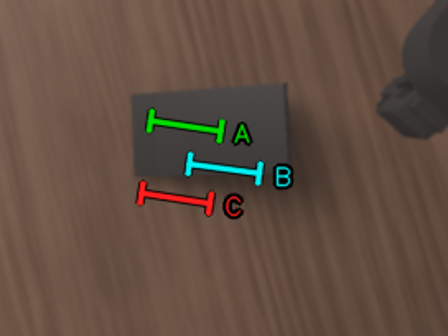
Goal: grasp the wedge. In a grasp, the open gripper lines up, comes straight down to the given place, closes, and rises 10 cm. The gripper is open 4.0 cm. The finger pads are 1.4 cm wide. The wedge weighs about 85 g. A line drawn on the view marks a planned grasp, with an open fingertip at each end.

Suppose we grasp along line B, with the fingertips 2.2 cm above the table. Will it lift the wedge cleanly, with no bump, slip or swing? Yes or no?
No
